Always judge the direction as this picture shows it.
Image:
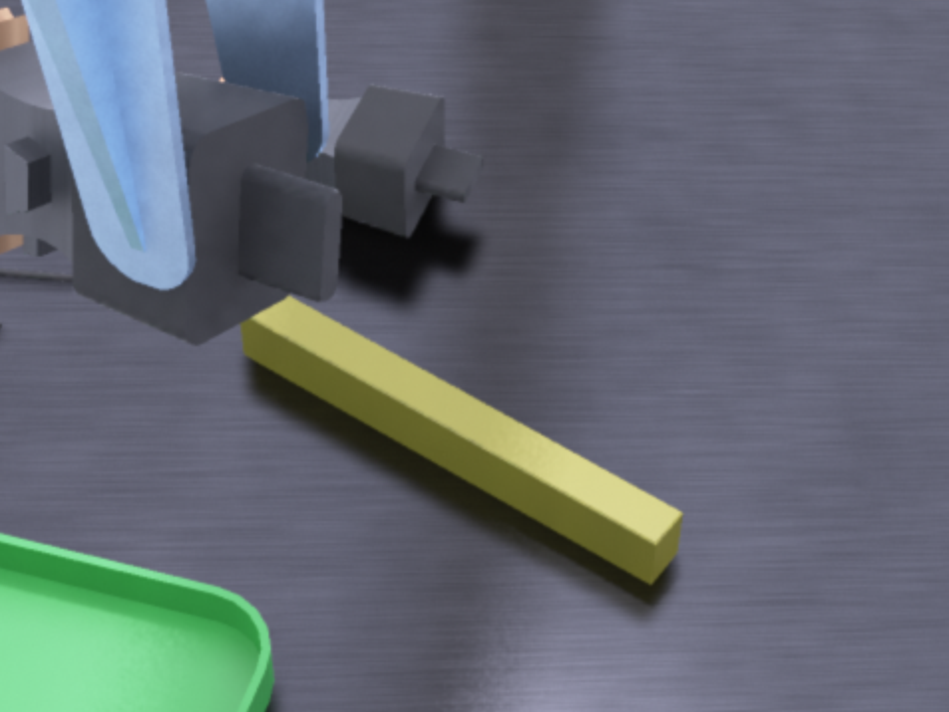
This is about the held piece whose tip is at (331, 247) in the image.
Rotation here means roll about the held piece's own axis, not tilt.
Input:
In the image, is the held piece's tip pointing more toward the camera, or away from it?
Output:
toward
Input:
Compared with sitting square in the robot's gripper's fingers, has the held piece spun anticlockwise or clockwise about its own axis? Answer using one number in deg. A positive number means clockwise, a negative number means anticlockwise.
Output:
+17
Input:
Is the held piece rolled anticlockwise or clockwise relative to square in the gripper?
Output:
clockwise
